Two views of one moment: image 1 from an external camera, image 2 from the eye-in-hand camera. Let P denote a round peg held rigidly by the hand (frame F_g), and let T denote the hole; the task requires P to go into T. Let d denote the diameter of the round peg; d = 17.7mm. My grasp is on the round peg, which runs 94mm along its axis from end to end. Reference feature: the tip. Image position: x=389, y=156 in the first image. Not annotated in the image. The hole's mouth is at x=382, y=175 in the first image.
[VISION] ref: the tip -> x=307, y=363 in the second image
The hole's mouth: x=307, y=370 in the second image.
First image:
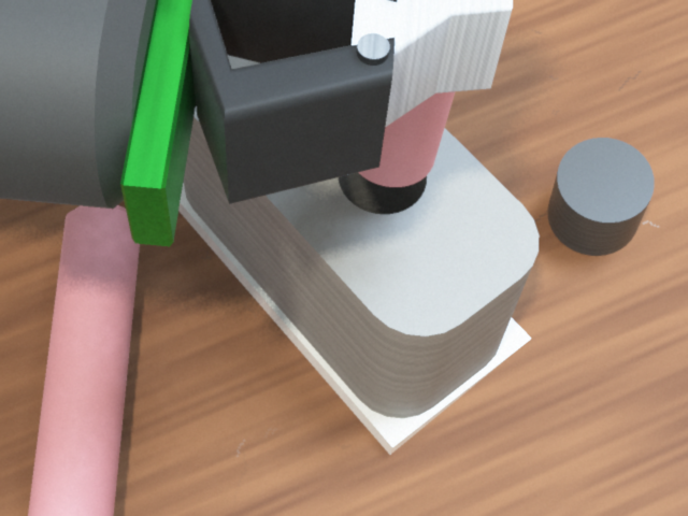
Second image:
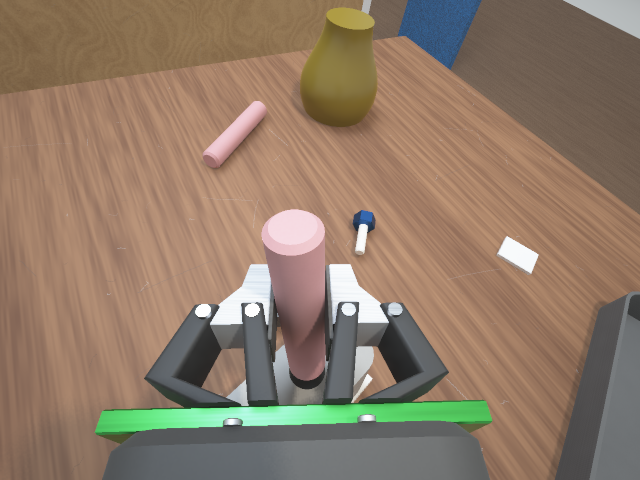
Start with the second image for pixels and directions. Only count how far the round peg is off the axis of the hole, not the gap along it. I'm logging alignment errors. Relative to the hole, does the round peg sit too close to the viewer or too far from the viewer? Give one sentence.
It sits too far from the viewer.
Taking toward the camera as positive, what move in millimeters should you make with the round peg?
0.8 mm
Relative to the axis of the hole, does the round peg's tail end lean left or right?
left
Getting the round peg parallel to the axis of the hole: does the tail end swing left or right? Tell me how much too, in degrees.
4° right
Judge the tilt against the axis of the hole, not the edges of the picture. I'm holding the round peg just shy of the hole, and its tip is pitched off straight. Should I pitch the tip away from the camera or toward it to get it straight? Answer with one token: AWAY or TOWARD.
AWAY
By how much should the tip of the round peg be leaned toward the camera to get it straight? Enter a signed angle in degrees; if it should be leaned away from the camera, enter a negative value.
-3°
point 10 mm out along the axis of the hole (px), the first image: x=386, y=148
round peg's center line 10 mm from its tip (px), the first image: x=397, y=125
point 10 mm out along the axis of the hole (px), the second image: x=307, y=363
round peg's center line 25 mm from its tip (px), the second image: x=304, y=340
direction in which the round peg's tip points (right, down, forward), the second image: [0.01, 0.68, 0.74]
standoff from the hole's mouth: 7.4 mm
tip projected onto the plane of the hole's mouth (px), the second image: x=307, y=368
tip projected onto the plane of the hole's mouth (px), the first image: x=386, y=176
